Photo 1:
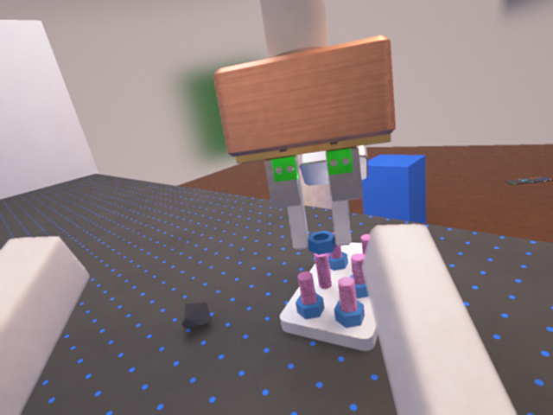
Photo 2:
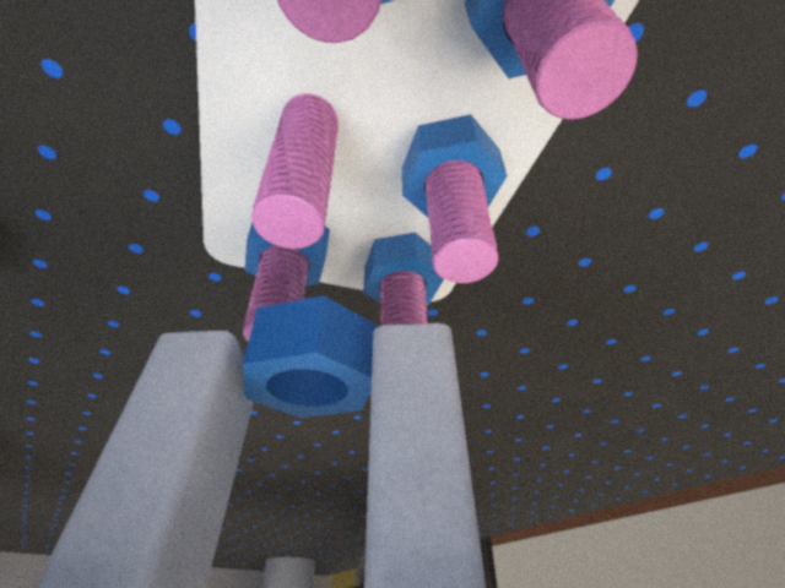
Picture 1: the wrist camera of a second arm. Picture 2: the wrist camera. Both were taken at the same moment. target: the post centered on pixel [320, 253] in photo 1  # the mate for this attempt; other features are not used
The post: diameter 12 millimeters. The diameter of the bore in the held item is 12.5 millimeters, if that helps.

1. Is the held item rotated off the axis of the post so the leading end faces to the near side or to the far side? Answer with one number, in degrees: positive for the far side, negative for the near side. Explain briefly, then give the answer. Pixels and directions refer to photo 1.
If it were straight, the held item would be seen about 62° from end-on
It's seen about 62° from end-on
Its tail end leans 62 - 62 = 0°
Answer: 0
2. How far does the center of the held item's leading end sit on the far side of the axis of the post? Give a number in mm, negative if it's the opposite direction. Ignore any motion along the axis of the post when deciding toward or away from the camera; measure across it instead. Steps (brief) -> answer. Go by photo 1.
Photo 1: leading end at [322, 248], post at [320, 253]
Photo 2: leading end at [314, 334], post at [287, 224]
Let g be the gap along the axis, d the offset away from photo 1's camera, and s the offset to the right in photo 1
s ≈ 2.1 mm
In photo 1 it looks 3.5 mm out along the axis: 0.87 g + 0.49 d = 3.5
In photo 2 it looks 16.9 mm out along the axis: 0.69 g - 0.65 d - 0.32 s = 16.9
Solving: g = 12.0 mm, d = -14.2 mm
Answer: -14.2
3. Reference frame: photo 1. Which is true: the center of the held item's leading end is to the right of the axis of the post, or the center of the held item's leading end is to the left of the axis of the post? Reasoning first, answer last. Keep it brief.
Leading end at [322, 248], post at [320, 253]
Gap along the axis ≈ 12.0 mm
Pushed straight on, it lands at [324, 261]
Its miss has a component of 2.5 px right
Scale that way ≈ 1.22 px/mm
Offset = 2.5 / 1.22 = 2.0 mm
Answer: Right
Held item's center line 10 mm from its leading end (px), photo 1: [321, 236]
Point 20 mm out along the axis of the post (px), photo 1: [317, 231]
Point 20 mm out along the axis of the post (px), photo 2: [265, 326]
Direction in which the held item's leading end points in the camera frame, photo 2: [0.00, -0.78, 0.63]
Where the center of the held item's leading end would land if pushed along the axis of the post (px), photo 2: [321, 280]
